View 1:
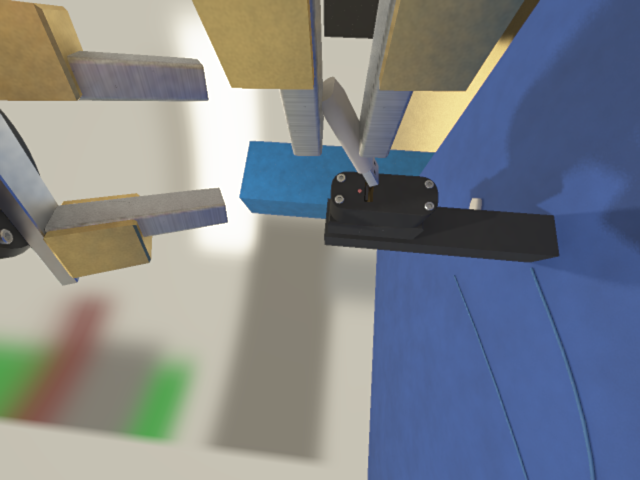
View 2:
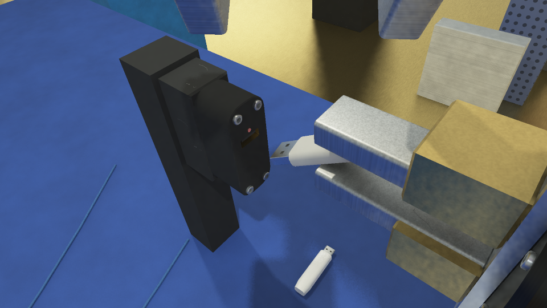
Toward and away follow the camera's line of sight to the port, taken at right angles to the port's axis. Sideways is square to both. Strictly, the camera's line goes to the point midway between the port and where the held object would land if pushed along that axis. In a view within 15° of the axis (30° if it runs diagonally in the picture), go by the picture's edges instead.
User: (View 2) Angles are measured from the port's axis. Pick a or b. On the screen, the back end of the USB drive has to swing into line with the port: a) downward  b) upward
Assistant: a
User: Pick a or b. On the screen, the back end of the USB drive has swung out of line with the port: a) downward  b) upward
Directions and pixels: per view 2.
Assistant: b
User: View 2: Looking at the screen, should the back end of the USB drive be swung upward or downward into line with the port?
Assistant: downward
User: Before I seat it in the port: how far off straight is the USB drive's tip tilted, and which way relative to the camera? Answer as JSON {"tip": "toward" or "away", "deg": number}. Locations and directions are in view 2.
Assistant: {"tip": "away", "deg": 18.5}
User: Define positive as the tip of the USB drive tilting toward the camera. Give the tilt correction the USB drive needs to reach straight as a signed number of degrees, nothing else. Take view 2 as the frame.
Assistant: 18.5
